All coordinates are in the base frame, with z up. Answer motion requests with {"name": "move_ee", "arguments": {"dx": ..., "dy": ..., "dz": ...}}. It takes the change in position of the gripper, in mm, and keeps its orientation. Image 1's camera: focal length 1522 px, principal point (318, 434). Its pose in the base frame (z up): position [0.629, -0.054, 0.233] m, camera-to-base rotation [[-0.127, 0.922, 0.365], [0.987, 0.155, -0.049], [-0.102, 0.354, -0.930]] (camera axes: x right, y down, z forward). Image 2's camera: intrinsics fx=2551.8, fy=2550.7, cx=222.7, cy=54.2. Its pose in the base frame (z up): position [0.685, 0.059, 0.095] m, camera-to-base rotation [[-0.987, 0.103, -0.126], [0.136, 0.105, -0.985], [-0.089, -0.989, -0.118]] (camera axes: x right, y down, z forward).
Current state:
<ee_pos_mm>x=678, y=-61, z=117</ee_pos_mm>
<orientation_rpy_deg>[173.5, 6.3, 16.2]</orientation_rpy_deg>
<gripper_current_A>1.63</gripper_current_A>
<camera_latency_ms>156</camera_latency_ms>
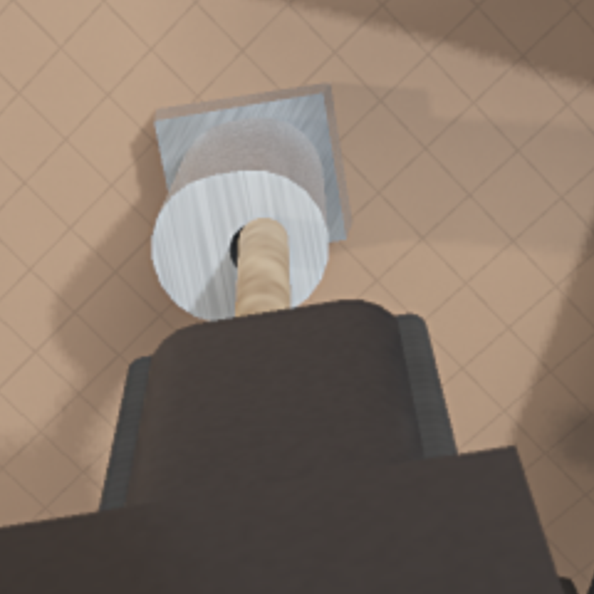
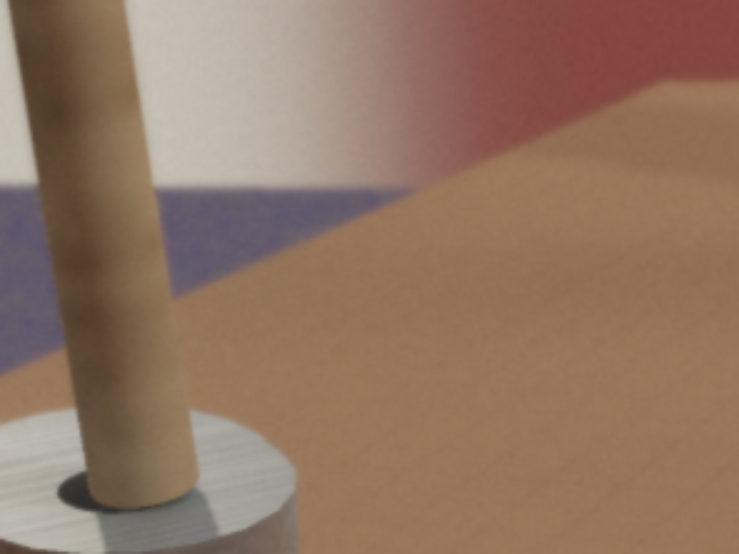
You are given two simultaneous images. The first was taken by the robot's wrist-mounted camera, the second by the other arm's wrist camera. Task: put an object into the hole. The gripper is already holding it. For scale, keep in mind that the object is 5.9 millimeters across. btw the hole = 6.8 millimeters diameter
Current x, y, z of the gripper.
x=678, y=-61, z=117

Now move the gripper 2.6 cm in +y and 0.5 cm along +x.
{"name": "move_ee", "arguments": {"dx": 5, "dy": 26, "dz": 0}}

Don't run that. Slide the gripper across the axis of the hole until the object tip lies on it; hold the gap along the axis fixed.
{"name": "move_ee", "arguments": {"dx": 1, "dy": -1, "dz": 0}}
